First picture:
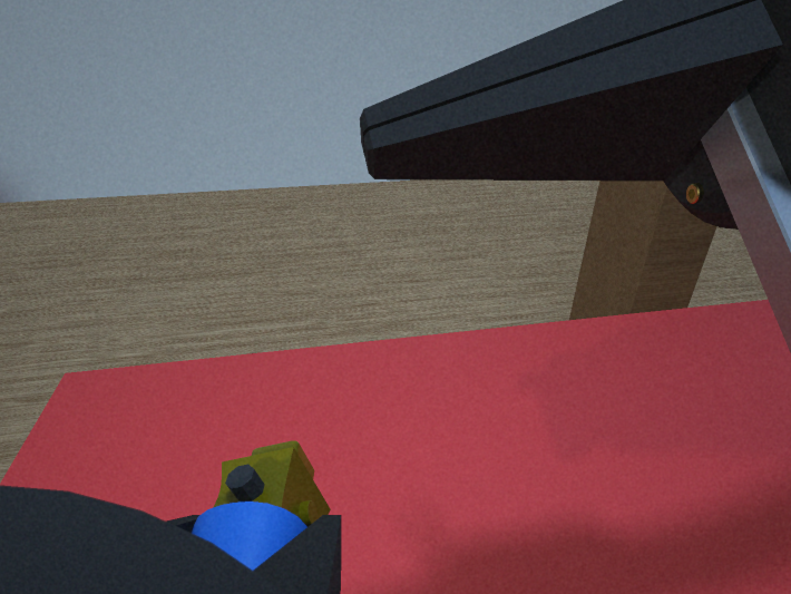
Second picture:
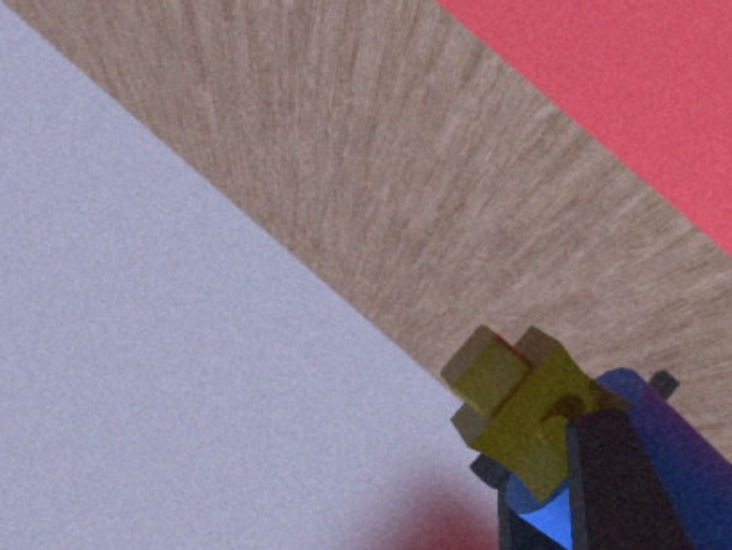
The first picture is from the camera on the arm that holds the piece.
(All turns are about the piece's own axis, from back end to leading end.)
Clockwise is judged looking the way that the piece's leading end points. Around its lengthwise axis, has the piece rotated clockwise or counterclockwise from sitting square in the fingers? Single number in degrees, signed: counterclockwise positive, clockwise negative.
16

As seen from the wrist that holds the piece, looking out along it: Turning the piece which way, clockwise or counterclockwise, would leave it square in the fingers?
clockwise
